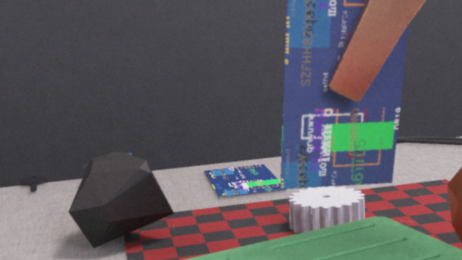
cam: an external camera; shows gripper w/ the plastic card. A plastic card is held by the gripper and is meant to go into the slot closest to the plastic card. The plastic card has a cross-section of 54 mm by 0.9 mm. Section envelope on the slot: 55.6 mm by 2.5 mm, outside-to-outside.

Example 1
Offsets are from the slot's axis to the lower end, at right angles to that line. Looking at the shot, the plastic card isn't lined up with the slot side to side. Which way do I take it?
Left

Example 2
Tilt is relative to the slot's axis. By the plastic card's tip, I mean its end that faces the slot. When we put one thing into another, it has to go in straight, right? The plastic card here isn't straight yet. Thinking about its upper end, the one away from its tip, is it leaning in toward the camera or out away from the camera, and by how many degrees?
In toward the camera, 6 degrees.

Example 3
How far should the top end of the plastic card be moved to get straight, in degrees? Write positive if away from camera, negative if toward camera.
+6°

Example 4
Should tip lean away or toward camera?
toward

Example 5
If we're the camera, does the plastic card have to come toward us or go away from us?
toward us

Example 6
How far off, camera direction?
4 mm too far from the camera.

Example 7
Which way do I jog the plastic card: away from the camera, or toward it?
toward

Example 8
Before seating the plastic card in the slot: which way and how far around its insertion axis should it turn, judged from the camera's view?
counterclockwise 15°

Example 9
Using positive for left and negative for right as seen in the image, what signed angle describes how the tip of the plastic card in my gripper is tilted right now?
5°

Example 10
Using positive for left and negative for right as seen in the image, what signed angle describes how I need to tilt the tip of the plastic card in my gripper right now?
-5°
